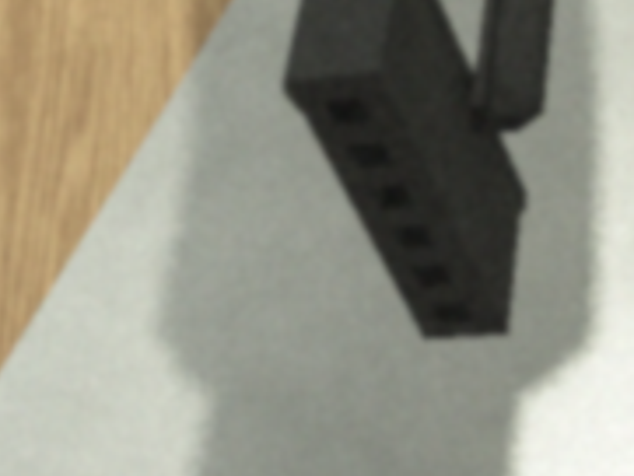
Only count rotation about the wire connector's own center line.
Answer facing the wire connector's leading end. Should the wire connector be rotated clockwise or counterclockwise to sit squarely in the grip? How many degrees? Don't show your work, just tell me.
clockwise, 15°

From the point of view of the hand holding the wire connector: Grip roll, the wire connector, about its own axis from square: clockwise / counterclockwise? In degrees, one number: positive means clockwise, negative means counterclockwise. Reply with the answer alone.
15
